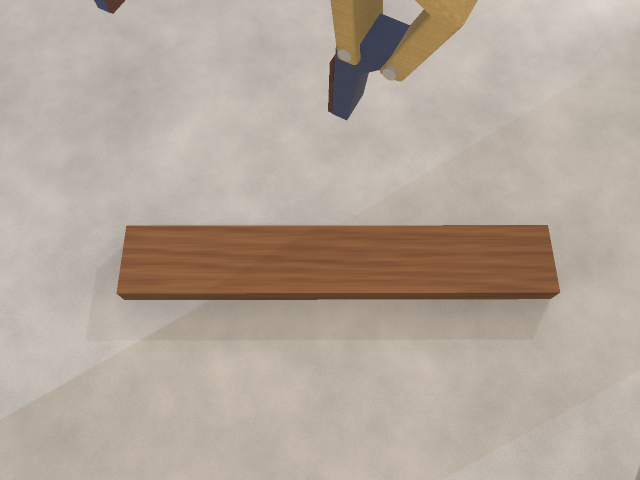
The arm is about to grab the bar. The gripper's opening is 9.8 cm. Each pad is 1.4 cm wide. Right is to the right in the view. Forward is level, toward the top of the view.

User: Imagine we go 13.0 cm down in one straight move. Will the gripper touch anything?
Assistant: Yes.
